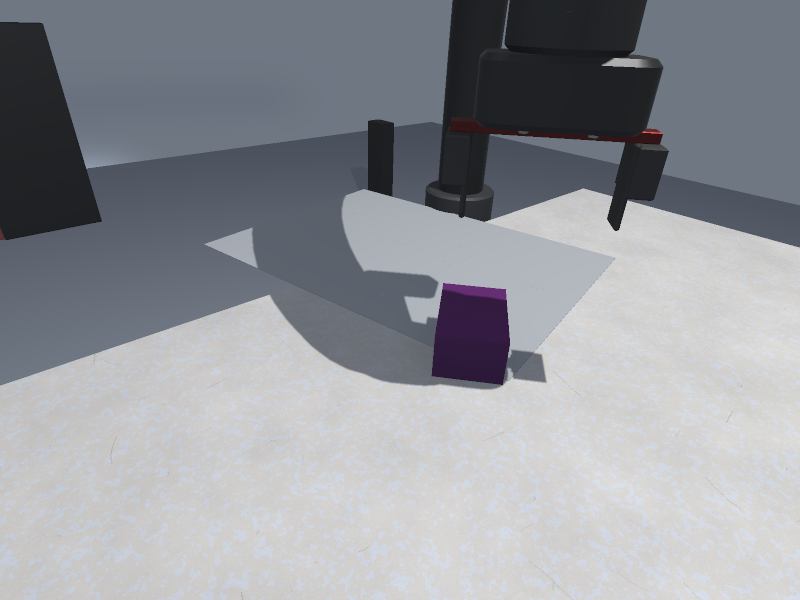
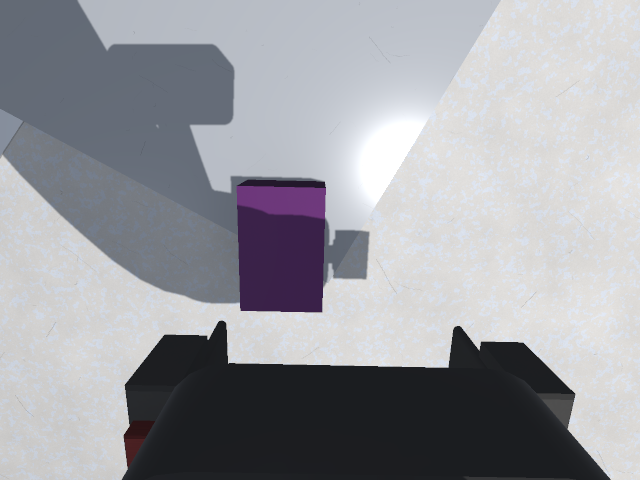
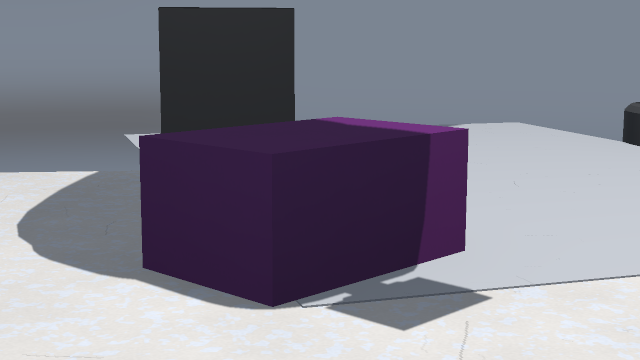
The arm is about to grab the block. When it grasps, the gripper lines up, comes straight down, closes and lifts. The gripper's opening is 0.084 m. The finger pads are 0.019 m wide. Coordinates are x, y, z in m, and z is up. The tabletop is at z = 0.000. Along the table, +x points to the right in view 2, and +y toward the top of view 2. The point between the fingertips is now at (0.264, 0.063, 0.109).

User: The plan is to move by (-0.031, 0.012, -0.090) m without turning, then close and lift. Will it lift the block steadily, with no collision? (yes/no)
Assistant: yes

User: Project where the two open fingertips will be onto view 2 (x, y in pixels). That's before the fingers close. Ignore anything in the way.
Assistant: (209, 246) and (350, 250)

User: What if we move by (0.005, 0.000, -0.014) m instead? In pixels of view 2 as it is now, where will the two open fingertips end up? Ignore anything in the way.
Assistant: (248, 325) and (451, 330)

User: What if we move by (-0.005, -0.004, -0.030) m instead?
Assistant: (231, 317) and (415, 321)

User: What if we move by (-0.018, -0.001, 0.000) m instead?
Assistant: (181, 346) and (403, 350)

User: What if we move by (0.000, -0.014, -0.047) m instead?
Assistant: (250, 319) and (416, 323)
